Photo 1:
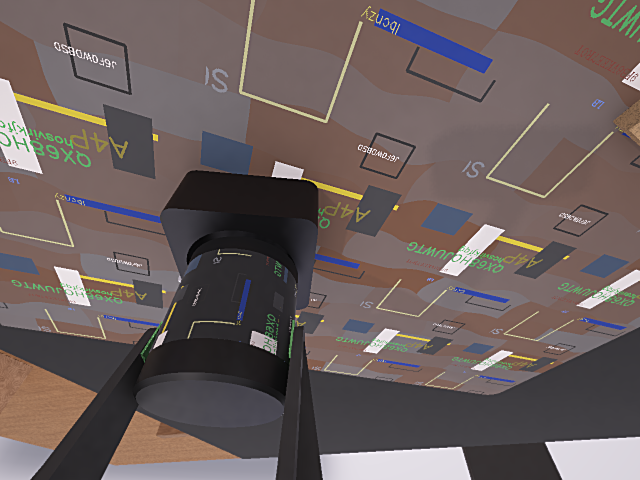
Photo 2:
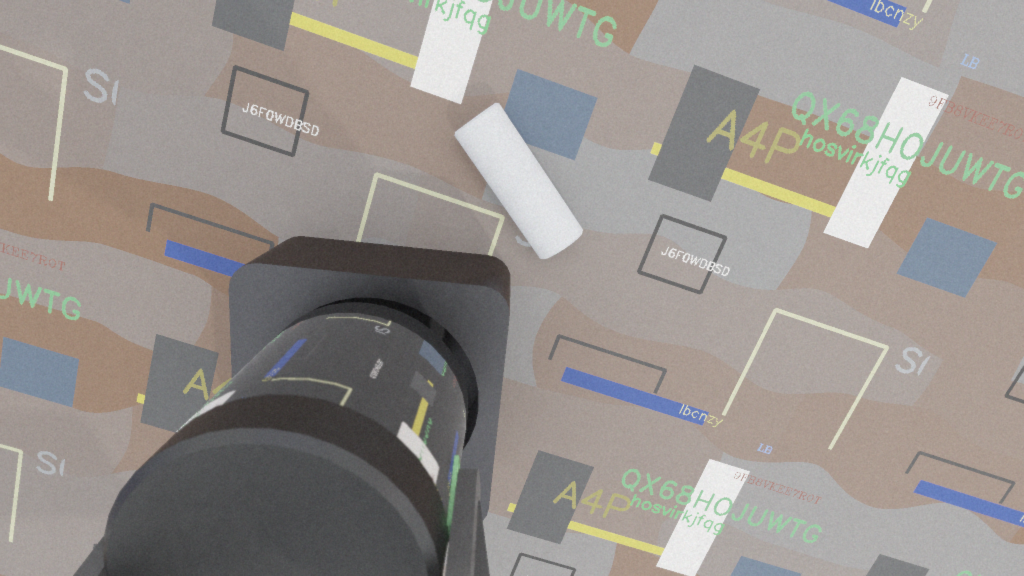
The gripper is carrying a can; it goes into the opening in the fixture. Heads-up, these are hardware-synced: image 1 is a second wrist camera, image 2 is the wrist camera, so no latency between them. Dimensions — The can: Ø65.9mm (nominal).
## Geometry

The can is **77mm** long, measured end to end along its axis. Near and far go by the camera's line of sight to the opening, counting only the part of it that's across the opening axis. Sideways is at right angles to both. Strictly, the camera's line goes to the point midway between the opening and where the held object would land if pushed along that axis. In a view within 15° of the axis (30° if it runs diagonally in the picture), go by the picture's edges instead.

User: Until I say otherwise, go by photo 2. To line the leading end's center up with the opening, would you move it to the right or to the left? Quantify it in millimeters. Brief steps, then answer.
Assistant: Leading end at (364, 399), opening at (372, 399)
Gap along the axis ≈ 1.3 mm
Pushed straight in, it lands at (365, 397)
Its miss has a component of 6.6 px to the left
Scale that way ≈ 3.18 px/mm
Offset = 6.6 / 3.18 = 2.1 mm
So: right, 2.1 mm
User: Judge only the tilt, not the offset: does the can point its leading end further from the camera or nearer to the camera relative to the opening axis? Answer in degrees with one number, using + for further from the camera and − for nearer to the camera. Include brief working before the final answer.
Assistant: If it were straight, the can would be seen about 31° from end-on
It's seen about 30° from end-on
Its back end leans 31 - 30 = 1° nearer to the camera, so its leading end points further from the camera
So: 1
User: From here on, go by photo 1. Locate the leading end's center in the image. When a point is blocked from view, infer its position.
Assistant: (245, 272)
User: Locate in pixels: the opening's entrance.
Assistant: (242, 270)
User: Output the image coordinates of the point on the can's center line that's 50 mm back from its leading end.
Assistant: (227, 348)
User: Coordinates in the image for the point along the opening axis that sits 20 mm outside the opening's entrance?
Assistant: (235, 296)
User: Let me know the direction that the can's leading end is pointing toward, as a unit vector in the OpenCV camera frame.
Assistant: [0.00, -0.69, 0.72]
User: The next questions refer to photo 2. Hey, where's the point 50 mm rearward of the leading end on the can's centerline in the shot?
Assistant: (313, 498)
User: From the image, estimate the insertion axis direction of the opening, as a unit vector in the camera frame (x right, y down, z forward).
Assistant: [0.01, -0.29, 0.96]
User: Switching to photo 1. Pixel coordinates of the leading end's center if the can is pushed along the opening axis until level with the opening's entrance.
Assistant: (246, 270)
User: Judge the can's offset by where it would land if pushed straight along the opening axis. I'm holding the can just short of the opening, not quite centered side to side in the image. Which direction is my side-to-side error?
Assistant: Rightward.
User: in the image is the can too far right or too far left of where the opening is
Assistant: too far right
